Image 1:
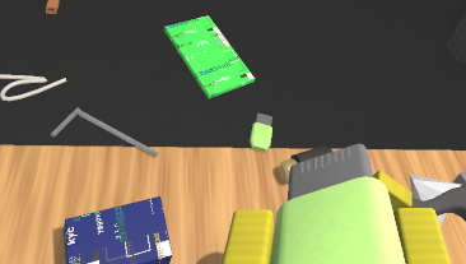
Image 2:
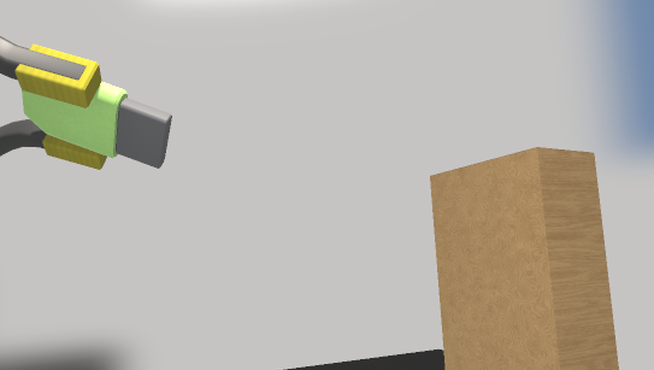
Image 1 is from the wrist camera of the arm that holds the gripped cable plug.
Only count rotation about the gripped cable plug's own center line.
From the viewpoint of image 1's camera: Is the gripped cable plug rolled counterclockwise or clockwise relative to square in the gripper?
Counterclockwise
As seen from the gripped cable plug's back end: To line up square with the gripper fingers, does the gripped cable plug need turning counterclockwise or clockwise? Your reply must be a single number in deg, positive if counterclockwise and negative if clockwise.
-18
